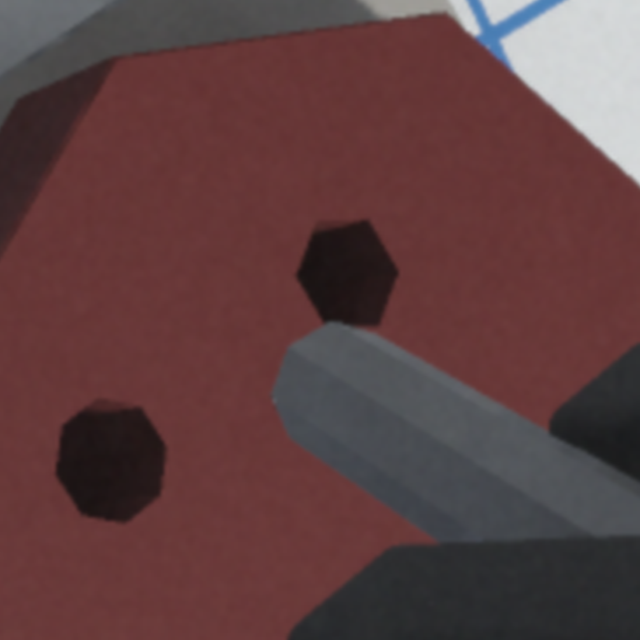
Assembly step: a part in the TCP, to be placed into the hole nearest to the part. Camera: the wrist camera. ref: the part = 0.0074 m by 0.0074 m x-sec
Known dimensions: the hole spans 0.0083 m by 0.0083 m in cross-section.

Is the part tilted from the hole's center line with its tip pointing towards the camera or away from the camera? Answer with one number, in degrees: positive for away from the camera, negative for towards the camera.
8

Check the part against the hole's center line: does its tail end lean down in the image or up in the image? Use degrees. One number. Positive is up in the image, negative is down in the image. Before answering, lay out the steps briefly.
Tip at [332, 385]
20 mm back along its center line: [501, 492]
If it were straight, that would be at [542, 353]
The difference has a component of 131.1 px down in the image
At about 19.38 px/mm, that's 131.1 / 19.38 = 6.8 mm
Its tail end leans asin(6.8 / 20) = 20° that way, so its tip points up in the image
Final answer: -20

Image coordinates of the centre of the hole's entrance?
[111, 460]

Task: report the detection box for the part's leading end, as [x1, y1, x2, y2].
[273, 323, 389, 447]

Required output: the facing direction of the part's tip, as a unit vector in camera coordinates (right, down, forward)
[-0.42, -0.31, 0.85]

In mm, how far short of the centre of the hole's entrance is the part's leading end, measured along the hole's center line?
28.2 mm

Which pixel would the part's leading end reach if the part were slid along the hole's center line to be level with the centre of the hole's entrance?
[111, 419]

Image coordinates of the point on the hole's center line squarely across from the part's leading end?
[332, 434]
